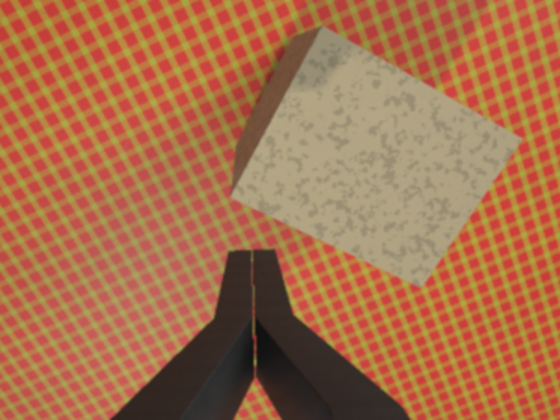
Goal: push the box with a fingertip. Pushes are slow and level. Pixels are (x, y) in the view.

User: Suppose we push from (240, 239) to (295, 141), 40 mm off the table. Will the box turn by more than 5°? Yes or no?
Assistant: Yes

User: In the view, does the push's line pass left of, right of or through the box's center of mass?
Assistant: Left of it

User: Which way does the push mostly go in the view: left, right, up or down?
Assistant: up
